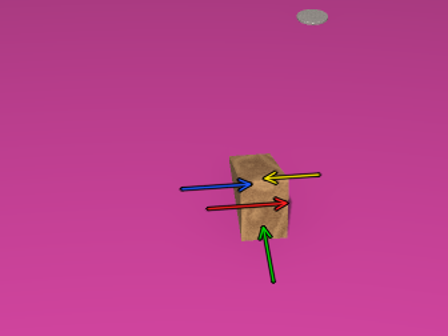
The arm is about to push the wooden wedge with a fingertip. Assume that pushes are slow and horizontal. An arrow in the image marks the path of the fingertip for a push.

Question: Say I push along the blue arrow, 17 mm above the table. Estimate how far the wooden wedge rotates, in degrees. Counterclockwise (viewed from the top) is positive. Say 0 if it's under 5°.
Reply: 0

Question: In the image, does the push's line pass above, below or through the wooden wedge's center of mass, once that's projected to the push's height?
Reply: Through it

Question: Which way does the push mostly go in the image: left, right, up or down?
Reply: right
